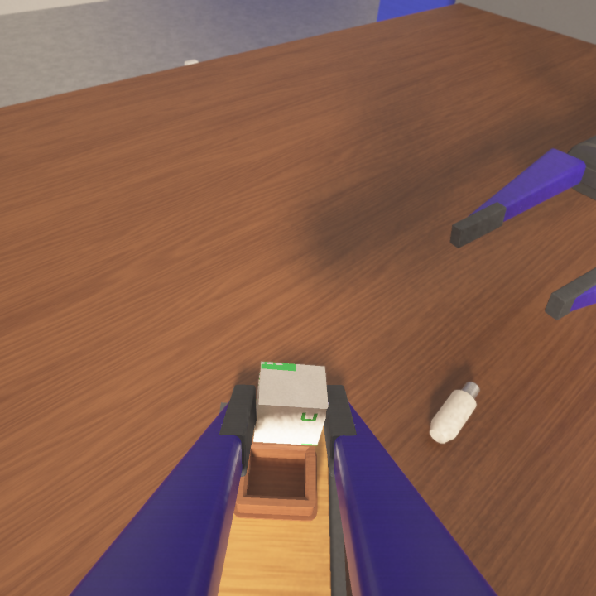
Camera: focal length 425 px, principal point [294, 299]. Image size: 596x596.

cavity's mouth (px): [277, 470]
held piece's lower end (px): [285, 421]
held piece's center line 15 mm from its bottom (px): [290, 400]
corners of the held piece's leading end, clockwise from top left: [256, 399], [314, 403], [316, 445], [253, 441]
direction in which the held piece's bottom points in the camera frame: [-0.13, 0.74, 0.66]
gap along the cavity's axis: 45.8 mm
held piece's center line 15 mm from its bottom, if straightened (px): [286, 404]
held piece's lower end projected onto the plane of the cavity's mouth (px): [282, 463]
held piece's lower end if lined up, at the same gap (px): [279, 430]
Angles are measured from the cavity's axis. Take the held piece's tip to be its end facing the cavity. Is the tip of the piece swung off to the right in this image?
No.
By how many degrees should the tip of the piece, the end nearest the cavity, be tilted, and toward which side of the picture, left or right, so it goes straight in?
4° to the right
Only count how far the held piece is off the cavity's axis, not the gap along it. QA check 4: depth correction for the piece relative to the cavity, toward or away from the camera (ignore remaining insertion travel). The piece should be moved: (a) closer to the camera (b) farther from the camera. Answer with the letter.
a
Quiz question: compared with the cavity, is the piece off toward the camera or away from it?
Away from it
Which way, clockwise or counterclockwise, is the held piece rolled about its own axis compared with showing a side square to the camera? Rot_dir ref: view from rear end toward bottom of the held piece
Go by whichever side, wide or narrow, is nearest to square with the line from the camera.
counterclockwise
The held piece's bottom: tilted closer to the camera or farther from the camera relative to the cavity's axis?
closer
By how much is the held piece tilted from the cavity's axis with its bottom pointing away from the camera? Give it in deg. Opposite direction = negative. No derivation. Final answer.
-7
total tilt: 8°
